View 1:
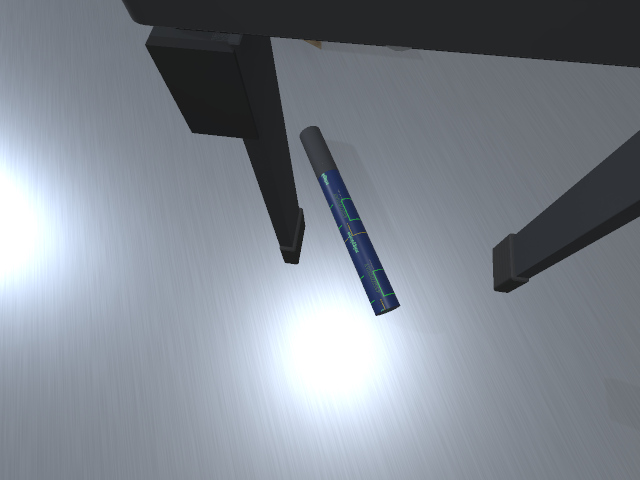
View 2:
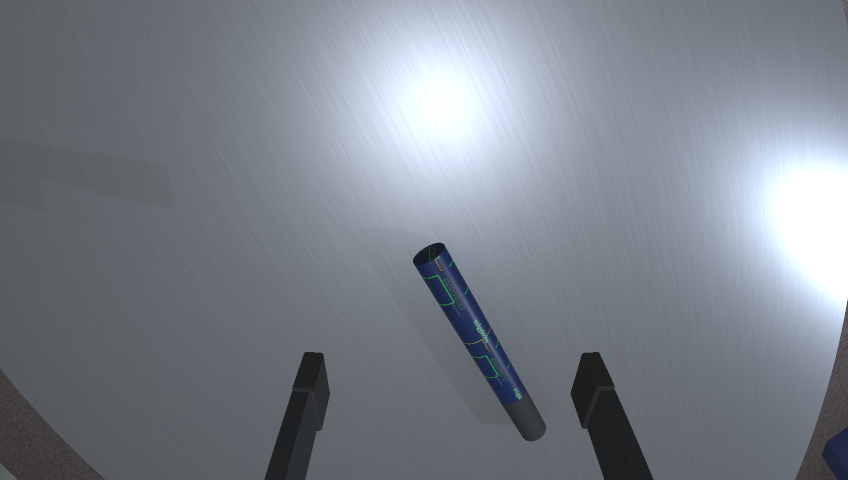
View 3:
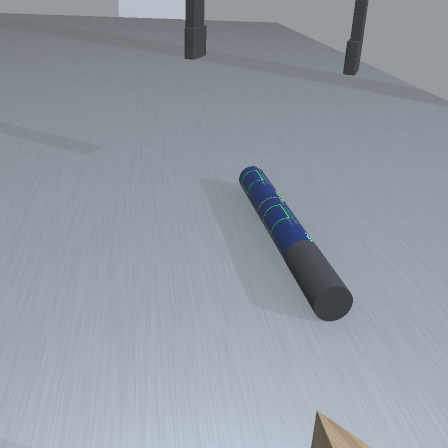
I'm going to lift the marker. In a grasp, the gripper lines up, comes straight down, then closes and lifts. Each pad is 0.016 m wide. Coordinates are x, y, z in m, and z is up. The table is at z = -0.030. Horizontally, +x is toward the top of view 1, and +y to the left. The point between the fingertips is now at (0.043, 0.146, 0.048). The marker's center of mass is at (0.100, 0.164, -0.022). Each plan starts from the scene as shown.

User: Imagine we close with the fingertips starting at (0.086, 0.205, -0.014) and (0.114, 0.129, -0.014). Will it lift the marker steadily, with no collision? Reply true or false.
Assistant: false

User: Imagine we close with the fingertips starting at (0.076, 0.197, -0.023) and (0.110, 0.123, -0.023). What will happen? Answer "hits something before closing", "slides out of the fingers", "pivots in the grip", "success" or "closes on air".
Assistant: success

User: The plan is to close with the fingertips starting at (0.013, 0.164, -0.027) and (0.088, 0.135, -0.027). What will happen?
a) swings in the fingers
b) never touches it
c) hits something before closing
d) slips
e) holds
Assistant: e
